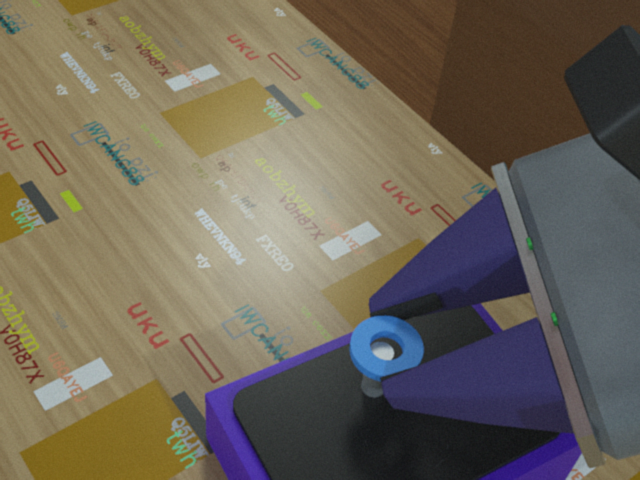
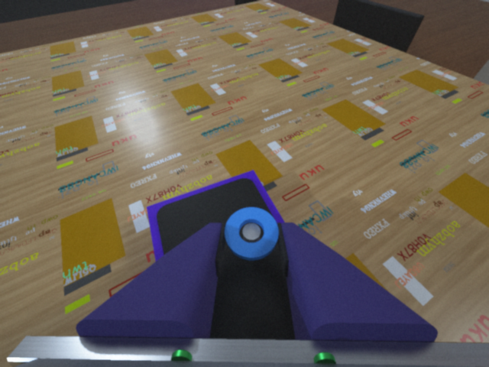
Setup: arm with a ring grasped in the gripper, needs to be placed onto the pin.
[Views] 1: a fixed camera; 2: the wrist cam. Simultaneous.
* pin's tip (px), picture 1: (381, 352)
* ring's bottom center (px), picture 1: (385, 351)
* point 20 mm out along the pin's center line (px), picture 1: (388, 320)
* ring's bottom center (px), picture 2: (251, 233)
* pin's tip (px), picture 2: (251, 231)
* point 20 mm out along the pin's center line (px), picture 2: (251, 212)
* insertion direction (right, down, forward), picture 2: [0.03, 0.62, 0.78]
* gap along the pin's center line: 0.2 mm
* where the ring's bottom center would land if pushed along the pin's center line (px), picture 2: (251, 234)
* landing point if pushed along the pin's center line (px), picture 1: (385, 352)
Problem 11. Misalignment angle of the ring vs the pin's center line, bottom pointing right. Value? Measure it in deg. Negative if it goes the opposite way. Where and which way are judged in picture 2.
0
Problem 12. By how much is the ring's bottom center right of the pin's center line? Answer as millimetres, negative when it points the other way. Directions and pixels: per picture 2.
0.0
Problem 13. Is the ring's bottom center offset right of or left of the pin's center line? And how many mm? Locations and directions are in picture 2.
0.0 mm
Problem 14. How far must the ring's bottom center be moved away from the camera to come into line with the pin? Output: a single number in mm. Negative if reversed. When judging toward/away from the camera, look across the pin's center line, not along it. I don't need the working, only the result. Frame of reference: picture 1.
-0.5
